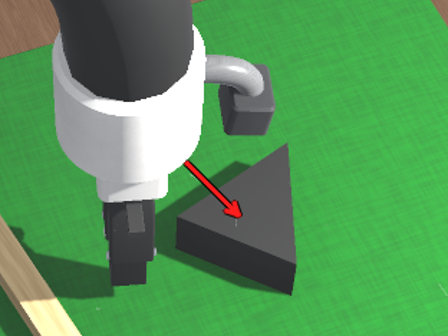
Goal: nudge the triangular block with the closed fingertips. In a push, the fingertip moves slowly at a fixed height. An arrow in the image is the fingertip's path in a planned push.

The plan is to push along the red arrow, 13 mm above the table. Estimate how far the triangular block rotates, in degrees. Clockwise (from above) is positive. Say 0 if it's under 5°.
0
